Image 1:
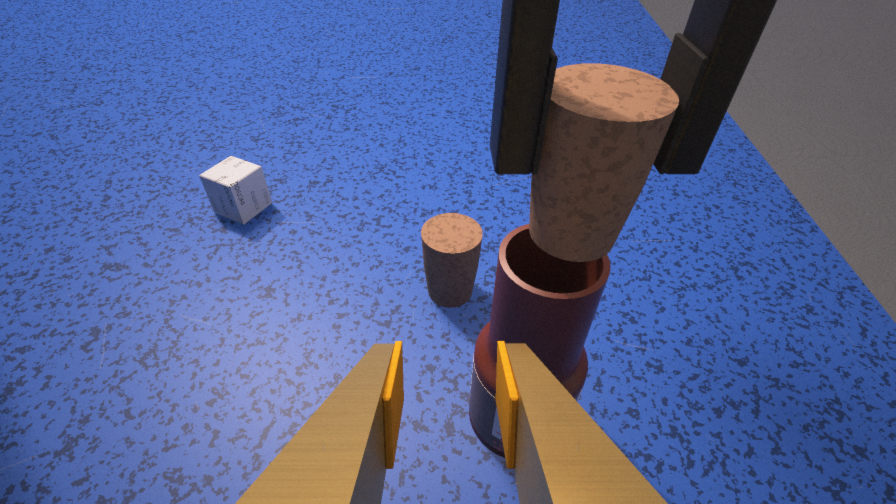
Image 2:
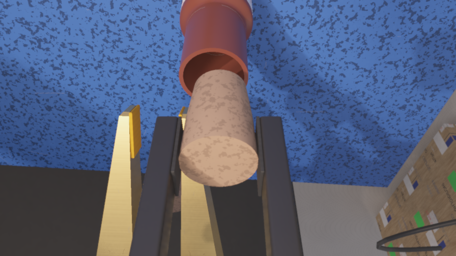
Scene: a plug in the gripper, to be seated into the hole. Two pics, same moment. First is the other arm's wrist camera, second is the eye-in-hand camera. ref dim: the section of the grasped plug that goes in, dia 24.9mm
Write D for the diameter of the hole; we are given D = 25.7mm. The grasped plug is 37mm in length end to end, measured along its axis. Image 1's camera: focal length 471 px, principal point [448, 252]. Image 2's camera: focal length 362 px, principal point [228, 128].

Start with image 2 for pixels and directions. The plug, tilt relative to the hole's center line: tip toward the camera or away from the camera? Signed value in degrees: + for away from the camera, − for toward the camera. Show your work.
If it were straight, the plug would be seen about 40° from end-on
It's seen about 40° from end-on
Its tail end leans 40 - 40 = 0°
=> 0

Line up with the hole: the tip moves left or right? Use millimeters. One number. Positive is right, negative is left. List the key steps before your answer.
Tip at [220, 91], hole at [213, 77]
Gap along the axis ≈ 8.6 mm
Pushed straight in, it lands at [220, 77]
Its miss has a component of 6.9 px right
Scale that way ≈ 2.39 px/mm
Offset = 6.9 / 2.39 = 2.9 mm
=> -2.9
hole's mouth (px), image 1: [553, 257]
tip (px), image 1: [571, 232]
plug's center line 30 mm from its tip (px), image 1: [599, 123]
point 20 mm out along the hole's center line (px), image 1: [568, 195]
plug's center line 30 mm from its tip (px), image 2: [218, 146]
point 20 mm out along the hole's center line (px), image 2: [212, 110]
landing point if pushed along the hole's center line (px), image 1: [564, 257]
